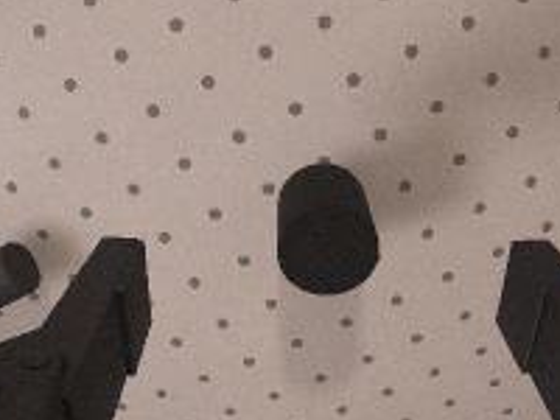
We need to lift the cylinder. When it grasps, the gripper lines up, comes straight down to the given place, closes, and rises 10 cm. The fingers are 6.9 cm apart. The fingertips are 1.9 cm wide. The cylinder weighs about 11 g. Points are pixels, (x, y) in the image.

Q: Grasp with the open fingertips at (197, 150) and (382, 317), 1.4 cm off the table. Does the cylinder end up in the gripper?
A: Yes.
